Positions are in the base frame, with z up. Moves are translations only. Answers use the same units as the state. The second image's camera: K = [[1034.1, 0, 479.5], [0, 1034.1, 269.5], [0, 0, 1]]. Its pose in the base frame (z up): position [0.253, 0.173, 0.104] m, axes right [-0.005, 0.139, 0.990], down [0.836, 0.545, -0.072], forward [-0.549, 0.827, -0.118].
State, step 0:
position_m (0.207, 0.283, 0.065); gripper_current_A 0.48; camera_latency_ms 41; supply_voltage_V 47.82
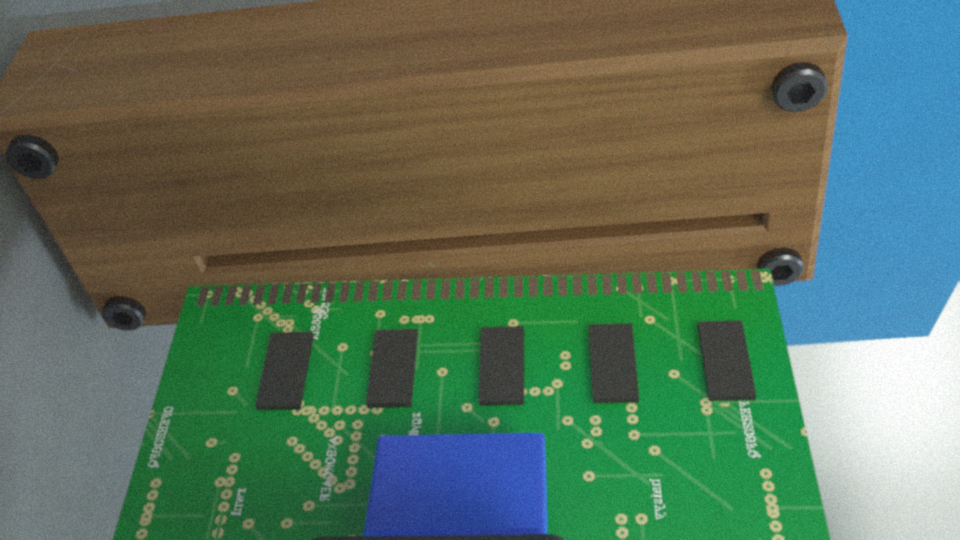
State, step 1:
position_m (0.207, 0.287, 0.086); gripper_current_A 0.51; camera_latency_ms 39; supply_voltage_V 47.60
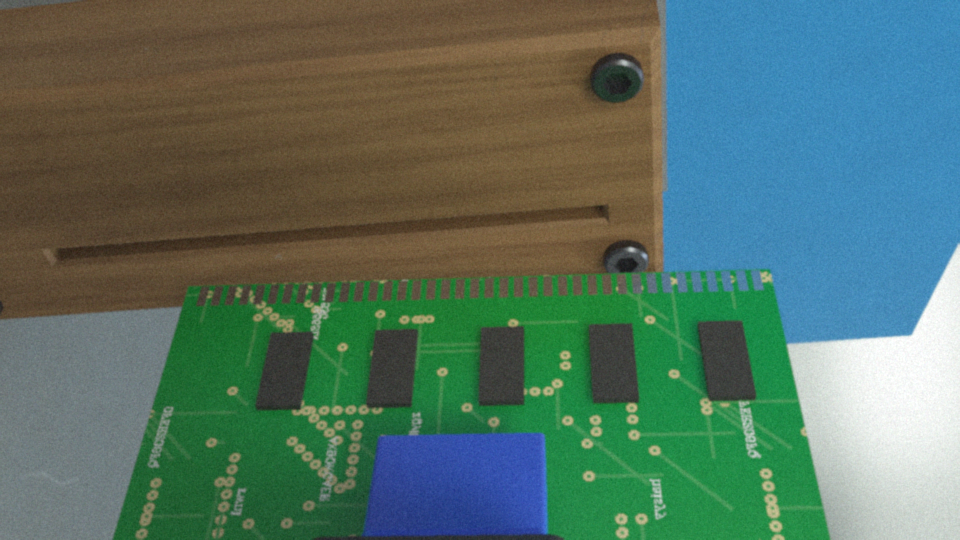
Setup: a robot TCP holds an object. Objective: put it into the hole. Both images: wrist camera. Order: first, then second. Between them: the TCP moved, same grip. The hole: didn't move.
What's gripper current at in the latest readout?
0.51 A
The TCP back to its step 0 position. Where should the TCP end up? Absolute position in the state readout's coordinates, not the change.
(0.207, 0.283, 0.065)
